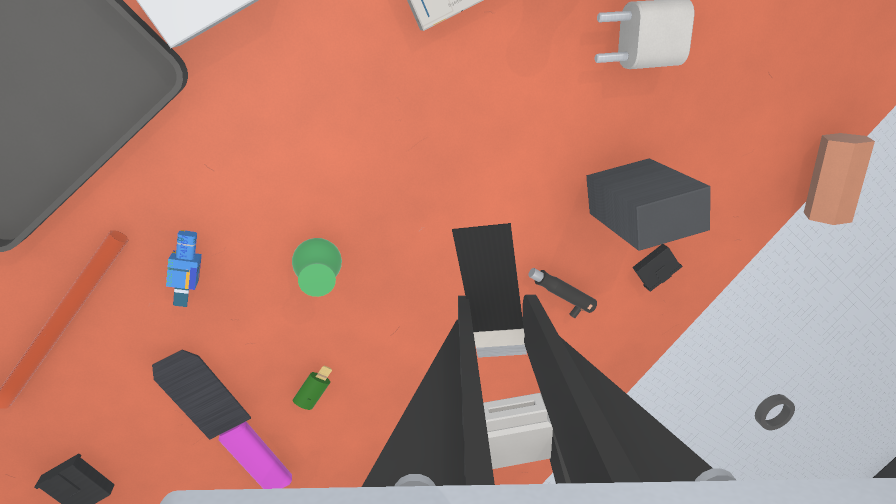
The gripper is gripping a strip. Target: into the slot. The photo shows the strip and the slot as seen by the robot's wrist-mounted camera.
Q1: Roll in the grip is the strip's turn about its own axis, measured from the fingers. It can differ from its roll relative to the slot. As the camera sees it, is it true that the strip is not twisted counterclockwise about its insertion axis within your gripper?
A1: Yes

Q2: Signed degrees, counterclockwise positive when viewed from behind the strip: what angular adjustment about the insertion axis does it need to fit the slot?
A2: +13

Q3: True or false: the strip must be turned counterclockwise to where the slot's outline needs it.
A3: True

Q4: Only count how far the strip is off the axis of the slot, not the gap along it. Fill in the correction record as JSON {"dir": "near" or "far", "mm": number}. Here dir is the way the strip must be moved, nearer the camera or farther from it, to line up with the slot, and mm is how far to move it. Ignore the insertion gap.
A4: {"dir": "far", "mm": 0.9}

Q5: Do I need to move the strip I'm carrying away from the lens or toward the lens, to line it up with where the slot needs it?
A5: I need to move it away from the lens.

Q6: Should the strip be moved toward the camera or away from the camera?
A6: away from the camera

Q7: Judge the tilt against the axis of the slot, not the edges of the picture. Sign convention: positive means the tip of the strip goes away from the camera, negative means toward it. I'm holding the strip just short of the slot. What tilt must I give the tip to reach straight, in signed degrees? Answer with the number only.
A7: -2

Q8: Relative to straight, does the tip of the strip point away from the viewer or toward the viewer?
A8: away

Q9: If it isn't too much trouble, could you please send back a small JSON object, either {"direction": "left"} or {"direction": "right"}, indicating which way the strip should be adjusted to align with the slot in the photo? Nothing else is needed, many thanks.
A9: {"direction": "right"}

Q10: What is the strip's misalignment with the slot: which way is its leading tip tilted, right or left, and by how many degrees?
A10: Right, 6 degrees

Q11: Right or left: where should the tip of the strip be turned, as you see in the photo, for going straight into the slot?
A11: left

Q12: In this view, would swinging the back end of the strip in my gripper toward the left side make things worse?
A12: Yes
